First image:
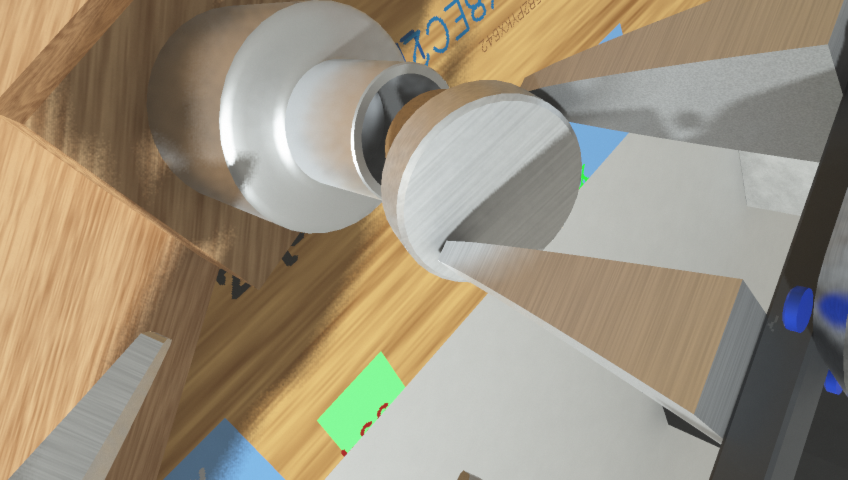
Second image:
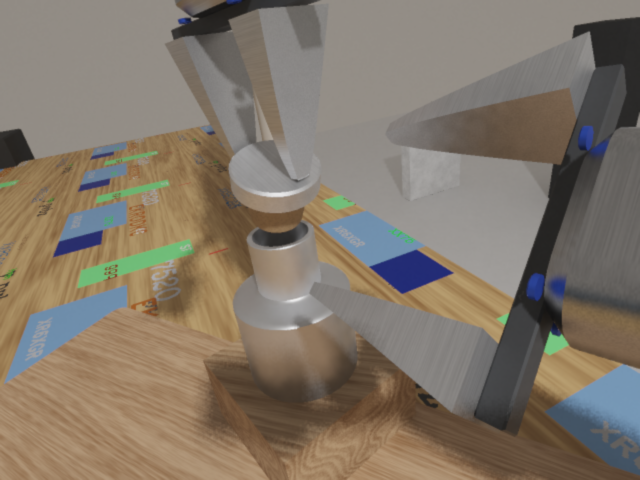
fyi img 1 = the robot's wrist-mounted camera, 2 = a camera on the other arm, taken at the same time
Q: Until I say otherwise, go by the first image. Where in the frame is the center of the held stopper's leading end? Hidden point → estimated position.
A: (436, 142)
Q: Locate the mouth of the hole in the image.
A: (410, 134)
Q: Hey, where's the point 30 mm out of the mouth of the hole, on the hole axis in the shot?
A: (507, 151)
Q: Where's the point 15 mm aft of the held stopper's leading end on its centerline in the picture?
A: (465, 168)
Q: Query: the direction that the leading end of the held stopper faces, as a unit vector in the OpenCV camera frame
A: [-0.37, -0.45, 0.81]
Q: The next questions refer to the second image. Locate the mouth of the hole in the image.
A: (280, 232)
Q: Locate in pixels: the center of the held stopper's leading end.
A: (277, 214)
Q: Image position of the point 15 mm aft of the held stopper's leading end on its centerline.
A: (276, 189)
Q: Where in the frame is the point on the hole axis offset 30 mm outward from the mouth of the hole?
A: (268, 173)
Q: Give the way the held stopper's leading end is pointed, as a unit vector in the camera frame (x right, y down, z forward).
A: [-0.06, 0.68, 0.73]
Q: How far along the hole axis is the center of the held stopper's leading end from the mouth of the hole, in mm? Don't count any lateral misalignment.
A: 10.3 mm
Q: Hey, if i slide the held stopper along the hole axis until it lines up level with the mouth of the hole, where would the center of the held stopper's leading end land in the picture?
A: (280, 233)
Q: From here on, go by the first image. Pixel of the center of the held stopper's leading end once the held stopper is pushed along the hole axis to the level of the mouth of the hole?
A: (406, 137)
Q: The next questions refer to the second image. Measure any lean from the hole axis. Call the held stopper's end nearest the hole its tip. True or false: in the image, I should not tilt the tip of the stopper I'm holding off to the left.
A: True
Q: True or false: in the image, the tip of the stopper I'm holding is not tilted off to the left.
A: False
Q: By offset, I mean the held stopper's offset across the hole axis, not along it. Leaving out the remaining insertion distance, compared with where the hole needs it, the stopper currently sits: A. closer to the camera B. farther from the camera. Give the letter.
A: A
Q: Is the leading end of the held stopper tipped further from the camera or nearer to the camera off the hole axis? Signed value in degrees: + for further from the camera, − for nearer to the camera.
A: 22
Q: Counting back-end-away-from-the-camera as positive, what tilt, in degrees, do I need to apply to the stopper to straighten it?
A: 22 degrees
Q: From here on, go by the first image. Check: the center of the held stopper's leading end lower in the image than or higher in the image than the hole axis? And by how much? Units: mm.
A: 0.7 mm lower
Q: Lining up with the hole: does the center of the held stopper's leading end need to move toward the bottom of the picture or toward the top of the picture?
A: up
